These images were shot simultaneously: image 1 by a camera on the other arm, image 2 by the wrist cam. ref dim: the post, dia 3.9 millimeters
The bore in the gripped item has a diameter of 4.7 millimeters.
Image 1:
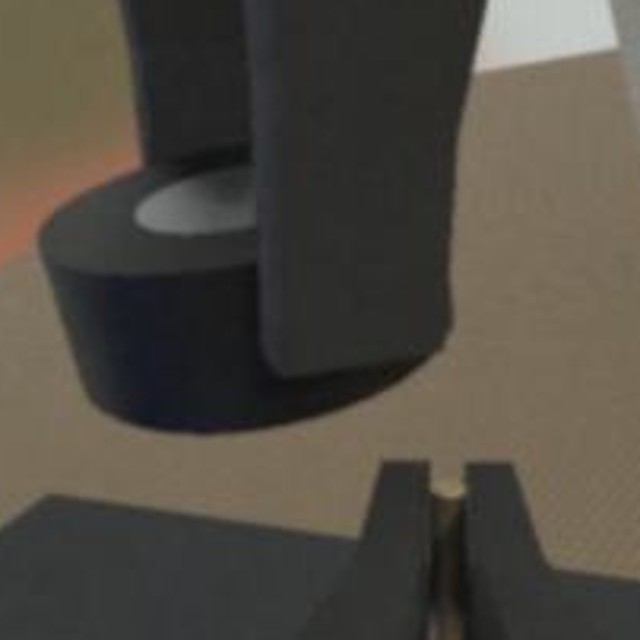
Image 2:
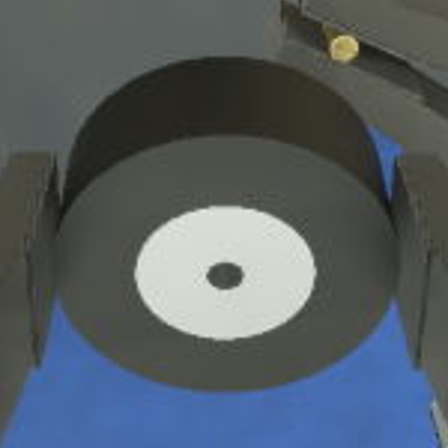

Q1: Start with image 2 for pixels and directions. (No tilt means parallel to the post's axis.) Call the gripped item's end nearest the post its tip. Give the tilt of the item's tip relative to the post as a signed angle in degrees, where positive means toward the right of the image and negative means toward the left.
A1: +1.5°
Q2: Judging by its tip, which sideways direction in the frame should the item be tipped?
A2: Left
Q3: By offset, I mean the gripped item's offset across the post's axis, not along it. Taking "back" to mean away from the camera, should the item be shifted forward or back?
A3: forward
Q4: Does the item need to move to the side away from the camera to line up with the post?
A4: No
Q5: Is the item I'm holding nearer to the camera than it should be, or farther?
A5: It's farther than it should be.
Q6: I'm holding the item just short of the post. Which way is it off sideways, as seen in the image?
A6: Left.
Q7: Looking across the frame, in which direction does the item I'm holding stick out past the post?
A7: To the left.
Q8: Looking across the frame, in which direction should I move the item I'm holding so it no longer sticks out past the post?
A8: To the right.
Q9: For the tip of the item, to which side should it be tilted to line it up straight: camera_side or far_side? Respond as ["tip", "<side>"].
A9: ["tip", "far_side"]
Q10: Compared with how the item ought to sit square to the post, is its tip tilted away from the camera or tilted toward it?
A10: Toward it
